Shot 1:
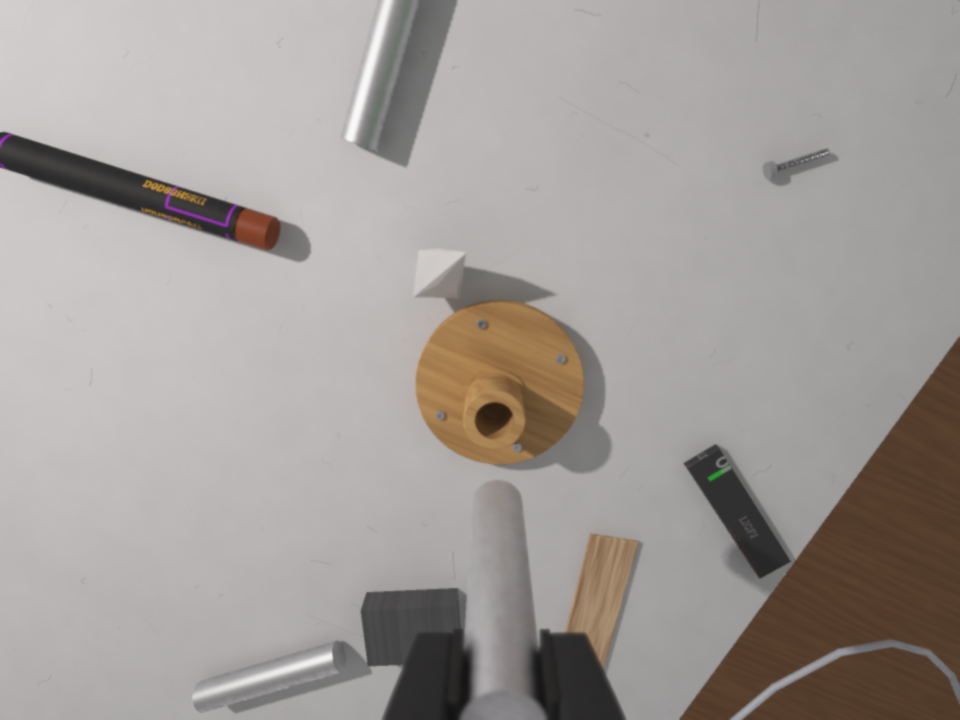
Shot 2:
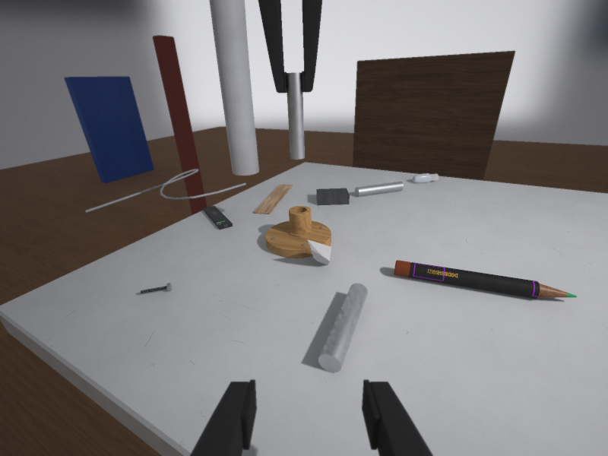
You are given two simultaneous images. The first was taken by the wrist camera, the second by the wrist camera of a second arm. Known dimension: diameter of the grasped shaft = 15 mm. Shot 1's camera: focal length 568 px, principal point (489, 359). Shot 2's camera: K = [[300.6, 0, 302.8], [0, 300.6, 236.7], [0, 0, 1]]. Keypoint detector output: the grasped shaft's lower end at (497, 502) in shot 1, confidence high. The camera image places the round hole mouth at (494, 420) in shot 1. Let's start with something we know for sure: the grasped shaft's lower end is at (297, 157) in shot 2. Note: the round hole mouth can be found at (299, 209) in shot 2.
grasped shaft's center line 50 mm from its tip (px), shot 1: (500, 617)
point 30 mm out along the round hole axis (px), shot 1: (495, 452)
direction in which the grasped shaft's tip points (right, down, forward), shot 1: [0.00, -0.26, 0.97]
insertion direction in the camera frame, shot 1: [0.00, -0.26, 0.97]
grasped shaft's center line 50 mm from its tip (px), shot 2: (295, 104)
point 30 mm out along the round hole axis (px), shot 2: (298, 183)
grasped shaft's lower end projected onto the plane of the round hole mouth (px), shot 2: (299, 208)
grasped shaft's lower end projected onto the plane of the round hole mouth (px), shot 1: (495, 432)
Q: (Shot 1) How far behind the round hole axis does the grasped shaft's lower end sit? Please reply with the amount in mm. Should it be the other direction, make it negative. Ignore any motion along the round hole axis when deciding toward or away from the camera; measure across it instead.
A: 4.8
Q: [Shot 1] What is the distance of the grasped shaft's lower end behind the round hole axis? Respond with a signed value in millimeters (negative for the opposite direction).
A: 4.8
